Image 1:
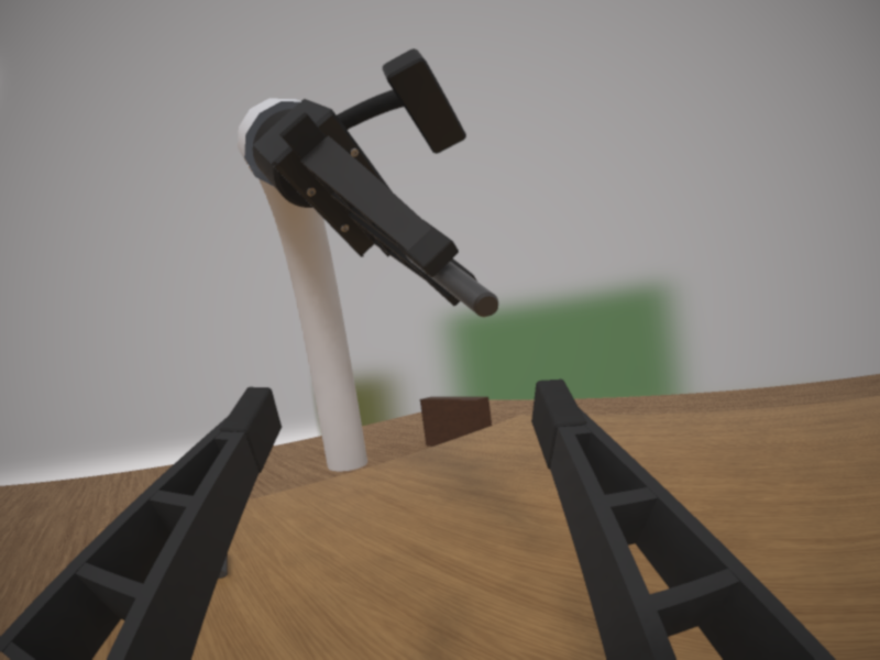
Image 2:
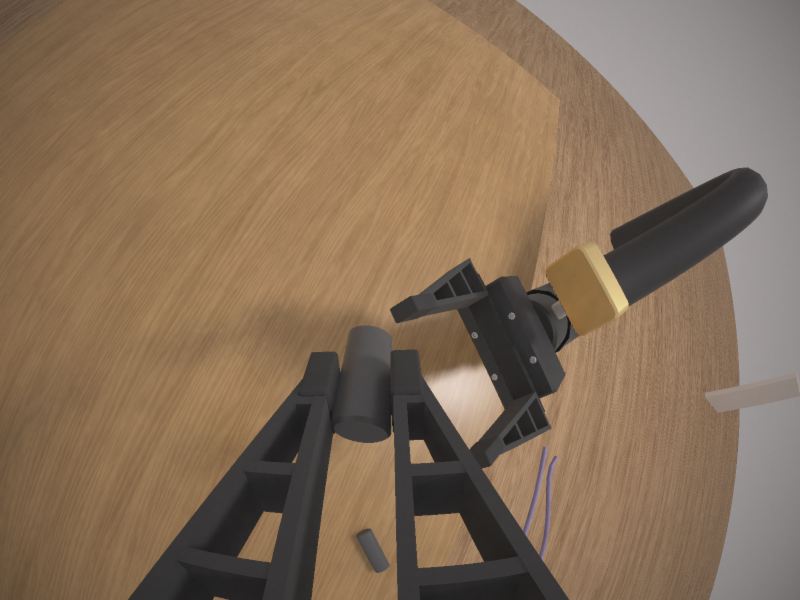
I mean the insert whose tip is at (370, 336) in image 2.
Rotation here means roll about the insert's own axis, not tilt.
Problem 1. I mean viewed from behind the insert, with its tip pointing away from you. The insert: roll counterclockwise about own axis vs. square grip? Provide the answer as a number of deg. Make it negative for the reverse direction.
-14
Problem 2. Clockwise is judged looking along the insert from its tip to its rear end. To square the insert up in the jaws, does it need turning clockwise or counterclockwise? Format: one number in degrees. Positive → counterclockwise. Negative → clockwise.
-14
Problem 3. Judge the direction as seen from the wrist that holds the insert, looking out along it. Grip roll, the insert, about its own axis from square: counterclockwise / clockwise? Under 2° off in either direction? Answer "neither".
clockwise
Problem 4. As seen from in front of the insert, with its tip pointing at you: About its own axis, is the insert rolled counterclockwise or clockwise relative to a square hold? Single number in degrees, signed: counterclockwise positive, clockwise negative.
14
